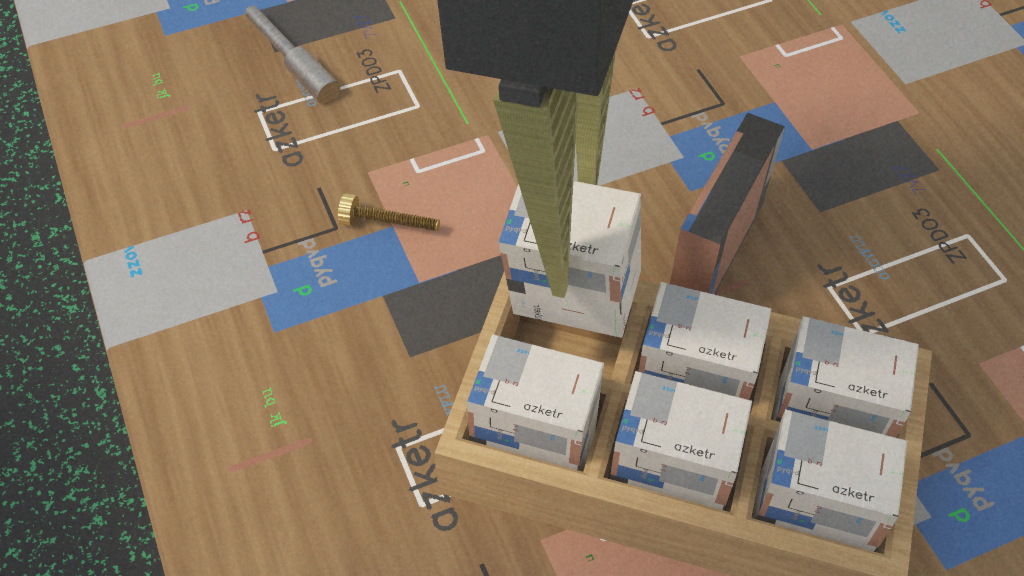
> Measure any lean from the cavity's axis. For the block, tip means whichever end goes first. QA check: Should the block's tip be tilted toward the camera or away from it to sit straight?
The tip should be tilted 7° toward the camera.
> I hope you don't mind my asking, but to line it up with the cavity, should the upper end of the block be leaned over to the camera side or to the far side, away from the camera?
Far side
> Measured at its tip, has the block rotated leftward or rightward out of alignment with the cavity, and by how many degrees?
Rightward, 5°
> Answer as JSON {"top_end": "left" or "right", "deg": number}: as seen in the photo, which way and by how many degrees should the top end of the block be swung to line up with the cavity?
{"top_end": "right", "deg": 5}
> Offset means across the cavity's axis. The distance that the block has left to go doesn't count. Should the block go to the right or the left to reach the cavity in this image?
The left
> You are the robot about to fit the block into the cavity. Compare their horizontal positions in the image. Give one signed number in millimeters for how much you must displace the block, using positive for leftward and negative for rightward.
+4.1 mm
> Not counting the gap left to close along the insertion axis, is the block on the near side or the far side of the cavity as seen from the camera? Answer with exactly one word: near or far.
far
